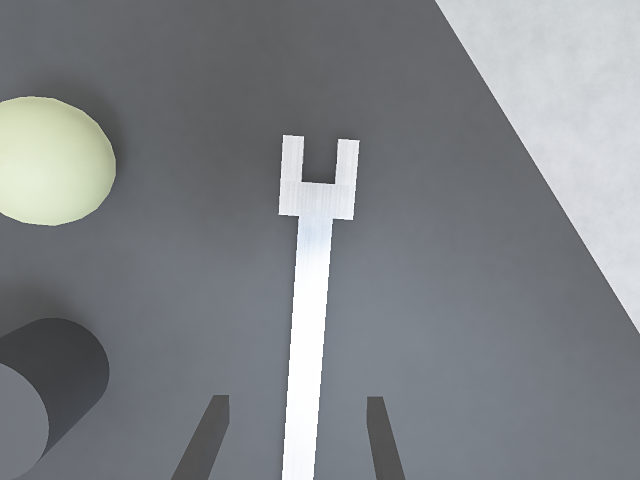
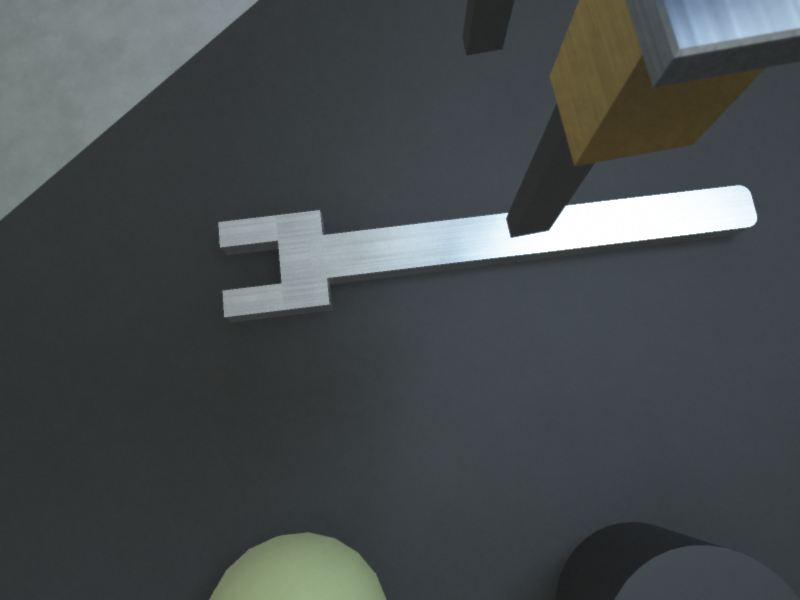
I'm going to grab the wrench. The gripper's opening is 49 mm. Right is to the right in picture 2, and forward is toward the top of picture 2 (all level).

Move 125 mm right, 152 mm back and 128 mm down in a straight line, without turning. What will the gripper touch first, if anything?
The cylinder
